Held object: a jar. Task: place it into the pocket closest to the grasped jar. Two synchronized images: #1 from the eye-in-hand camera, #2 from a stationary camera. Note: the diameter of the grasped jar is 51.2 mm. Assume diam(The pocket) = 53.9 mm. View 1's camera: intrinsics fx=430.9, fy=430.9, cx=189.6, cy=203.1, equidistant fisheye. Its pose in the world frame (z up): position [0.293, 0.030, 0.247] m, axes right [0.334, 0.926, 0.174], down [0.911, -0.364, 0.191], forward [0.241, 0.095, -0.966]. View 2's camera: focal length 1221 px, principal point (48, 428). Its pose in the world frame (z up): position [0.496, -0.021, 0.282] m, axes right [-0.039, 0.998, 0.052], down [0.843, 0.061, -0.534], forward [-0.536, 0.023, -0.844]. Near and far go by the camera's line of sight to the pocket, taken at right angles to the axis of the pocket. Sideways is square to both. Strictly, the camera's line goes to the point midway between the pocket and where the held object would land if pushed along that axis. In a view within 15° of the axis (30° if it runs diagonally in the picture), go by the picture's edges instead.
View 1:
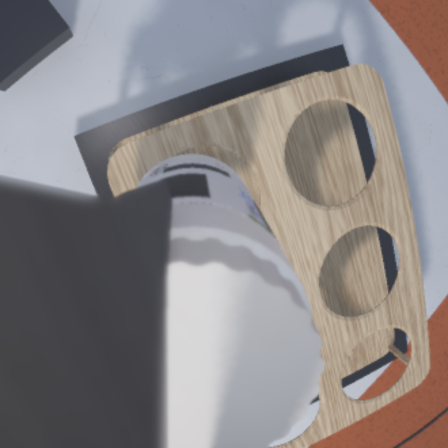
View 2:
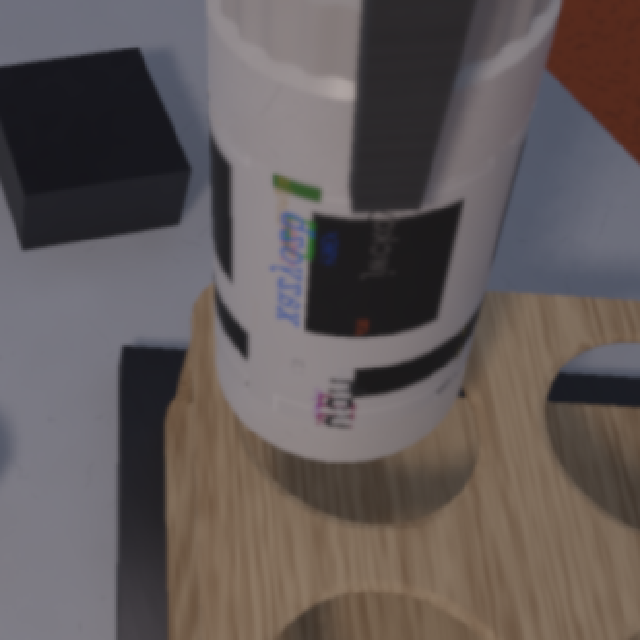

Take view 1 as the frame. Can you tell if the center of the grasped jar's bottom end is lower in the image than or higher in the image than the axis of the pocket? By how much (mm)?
0 mm

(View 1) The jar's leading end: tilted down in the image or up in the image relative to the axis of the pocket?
up

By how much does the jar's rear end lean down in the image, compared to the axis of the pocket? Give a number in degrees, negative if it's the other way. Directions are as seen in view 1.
4

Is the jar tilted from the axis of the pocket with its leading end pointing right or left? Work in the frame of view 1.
right

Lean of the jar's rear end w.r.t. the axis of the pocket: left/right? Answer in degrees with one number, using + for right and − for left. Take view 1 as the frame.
-10

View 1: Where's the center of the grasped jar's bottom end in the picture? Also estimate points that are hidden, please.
(191, 213)

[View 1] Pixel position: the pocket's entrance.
(206, 204)

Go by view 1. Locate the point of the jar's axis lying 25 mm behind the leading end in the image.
(191, 232)

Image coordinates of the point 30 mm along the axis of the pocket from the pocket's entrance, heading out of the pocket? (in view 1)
(222, 219)

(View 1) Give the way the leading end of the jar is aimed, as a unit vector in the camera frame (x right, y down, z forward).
[0.00, -0.25, 0.97]

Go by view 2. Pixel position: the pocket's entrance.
(361, 416)

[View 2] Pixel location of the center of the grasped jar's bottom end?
(336, 364)

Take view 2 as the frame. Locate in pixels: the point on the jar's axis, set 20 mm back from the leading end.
(343, 306)

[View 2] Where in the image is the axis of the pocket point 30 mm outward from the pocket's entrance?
(400, 336)

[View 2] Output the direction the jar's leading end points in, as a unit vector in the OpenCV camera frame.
[0.13, 0.54, 0.83]

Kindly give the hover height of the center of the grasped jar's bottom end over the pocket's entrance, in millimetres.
15

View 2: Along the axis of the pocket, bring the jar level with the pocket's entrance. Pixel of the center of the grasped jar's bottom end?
(319, 403)

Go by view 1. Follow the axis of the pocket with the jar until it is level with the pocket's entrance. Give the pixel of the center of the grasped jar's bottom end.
(185, 206)

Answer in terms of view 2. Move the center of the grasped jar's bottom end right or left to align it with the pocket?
right
